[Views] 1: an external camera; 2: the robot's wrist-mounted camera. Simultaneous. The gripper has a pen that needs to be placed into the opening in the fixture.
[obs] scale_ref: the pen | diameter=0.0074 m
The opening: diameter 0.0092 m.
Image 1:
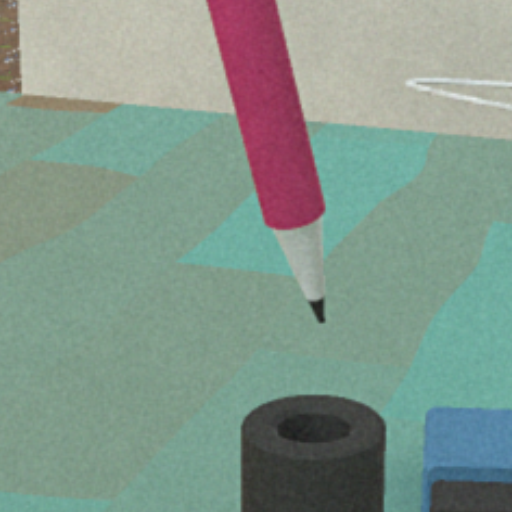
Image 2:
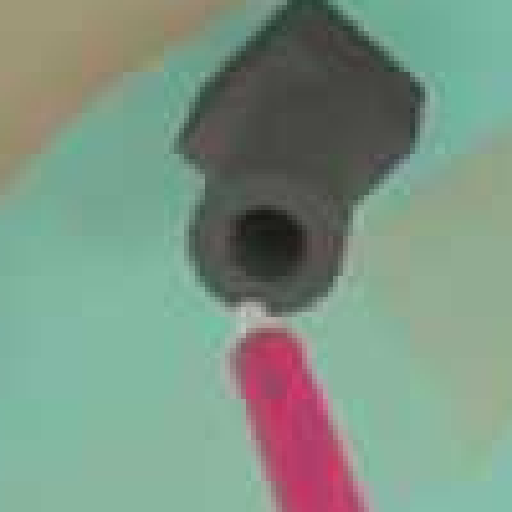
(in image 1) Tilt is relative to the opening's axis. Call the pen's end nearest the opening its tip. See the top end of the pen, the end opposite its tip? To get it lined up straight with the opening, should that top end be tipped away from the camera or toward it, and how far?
Away from the camera, 10 degrees.

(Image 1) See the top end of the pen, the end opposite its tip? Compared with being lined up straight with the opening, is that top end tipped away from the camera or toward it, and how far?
Toward the camera, 10 degrees.

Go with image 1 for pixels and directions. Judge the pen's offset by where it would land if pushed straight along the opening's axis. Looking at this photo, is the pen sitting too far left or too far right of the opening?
It's sitting too far right.

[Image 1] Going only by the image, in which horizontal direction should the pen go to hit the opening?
Leftward

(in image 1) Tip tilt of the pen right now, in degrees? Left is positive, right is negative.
-13°

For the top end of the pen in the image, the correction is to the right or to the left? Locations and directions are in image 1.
right
